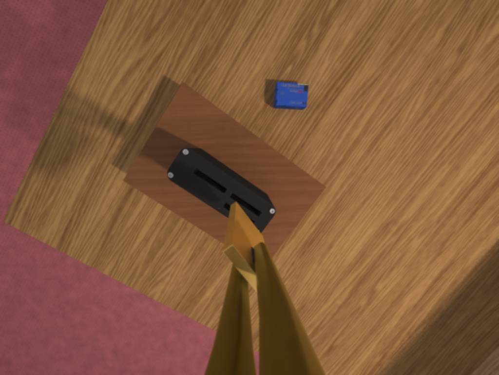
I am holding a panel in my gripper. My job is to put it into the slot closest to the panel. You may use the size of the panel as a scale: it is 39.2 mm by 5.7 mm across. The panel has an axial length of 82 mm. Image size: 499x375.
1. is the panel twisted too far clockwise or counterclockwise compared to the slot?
clockwise

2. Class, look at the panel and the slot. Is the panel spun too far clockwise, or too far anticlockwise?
clockwise

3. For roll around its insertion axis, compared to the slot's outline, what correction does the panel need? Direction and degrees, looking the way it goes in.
Counterclockwise 19°
